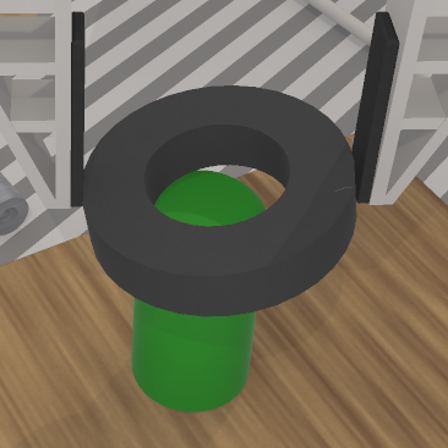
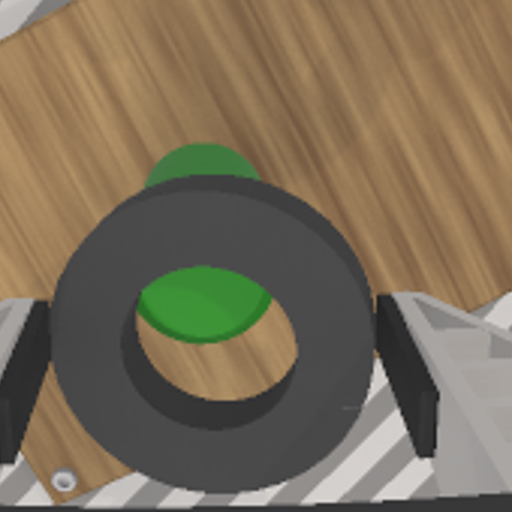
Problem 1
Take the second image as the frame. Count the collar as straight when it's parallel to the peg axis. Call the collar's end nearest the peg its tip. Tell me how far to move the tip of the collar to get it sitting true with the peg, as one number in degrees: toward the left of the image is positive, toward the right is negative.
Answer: 9°
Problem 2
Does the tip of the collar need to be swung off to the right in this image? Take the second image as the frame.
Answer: No.
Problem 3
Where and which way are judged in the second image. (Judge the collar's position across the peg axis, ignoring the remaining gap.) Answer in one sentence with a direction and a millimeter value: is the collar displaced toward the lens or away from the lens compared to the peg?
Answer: It is displaced 6.0 mm away from the lens.
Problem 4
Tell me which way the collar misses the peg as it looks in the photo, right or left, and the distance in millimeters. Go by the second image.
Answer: Right, 2.6 millimeters
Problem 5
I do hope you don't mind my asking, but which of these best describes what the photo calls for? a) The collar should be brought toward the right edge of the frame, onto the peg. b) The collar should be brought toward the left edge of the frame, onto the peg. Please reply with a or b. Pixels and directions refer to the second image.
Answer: b
